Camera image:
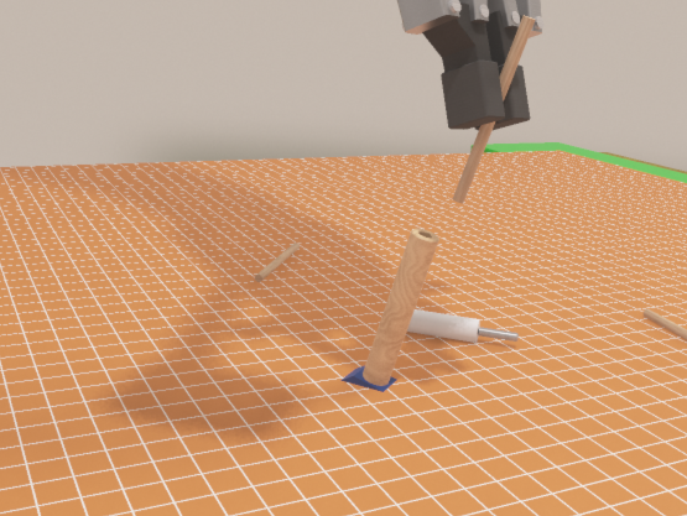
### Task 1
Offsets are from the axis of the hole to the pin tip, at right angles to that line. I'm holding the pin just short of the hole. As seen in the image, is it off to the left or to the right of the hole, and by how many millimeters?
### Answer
To the right, 7 mm

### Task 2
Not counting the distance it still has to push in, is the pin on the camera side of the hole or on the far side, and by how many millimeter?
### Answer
On the camera side, 3 mm.

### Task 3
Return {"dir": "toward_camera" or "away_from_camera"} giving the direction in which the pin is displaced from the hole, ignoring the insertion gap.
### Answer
{"dir": "toward_camera"}
